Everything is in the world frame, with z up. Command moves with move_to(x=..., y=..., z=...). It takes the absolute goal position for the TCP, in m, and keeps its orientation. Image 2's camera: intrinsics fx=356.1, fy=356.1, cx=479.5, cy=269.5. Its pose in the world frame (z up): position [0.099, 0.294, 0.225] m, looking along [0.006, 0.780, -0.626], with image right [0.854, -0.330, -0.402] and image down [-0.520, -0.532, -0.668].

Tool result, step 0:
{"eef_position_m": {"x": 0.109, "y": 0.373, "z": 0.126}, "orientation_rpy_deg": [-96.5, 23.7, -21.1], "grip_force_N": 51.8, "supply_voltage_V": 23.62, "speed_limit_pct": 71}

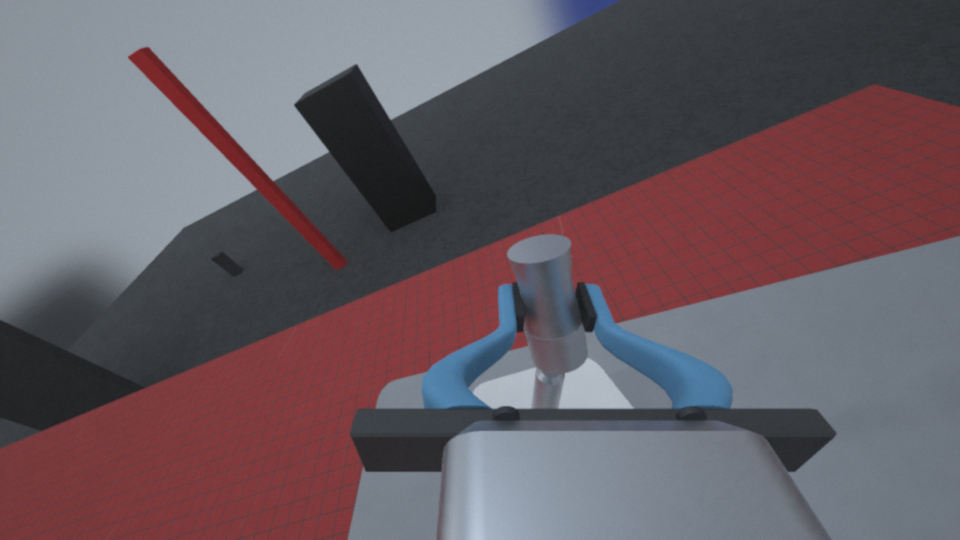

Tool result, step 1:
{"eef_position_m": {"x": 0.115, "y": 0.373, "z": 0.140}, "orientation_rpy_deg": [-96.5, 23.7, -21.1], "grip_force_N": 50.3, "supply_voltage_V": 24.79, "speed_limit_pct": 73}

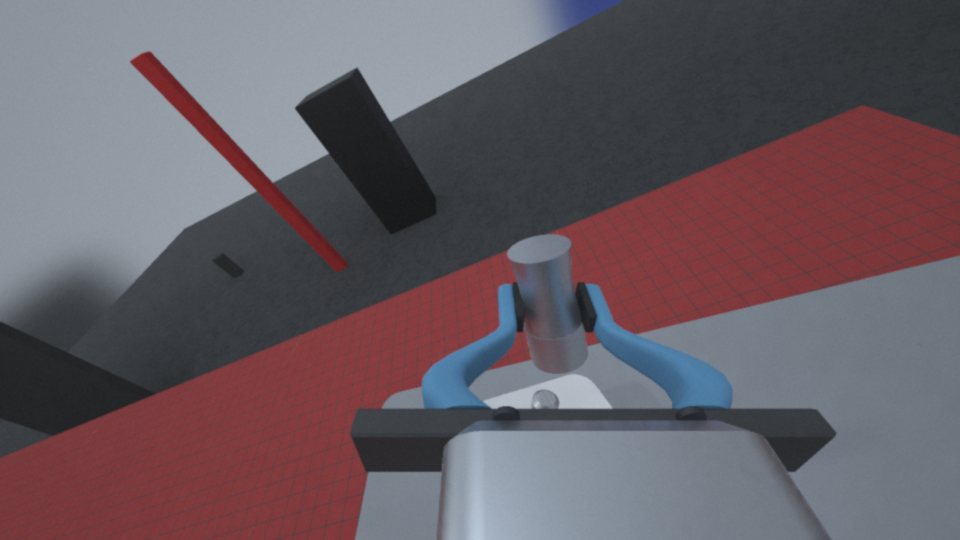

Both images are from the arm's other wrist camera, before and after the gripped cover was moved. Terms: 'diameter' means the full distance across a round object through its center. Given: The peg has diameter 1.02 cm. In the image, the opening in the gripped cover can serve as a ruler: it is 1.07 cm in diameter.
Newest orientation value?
[-96.5, 23.7, -21.1]

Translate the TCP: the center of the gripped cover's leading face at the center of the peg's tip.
move_to(x=0.103, y=0.375, z=0.118)

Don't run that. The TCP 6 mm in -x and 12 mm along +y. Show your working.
Now at {"x": 0.115, "y": 0.373, "z": 0.140}
Move by {"x": -0.006, "y": 0.012, "z": 0.000}
x: 0.115 - 0.006 = 0.109
y: 0.373 + 0.012 = 0.385
z: 0.140 + 0.000 = 0.140
Answer: move_to(x=0.109, y=0.385, z=0.140)
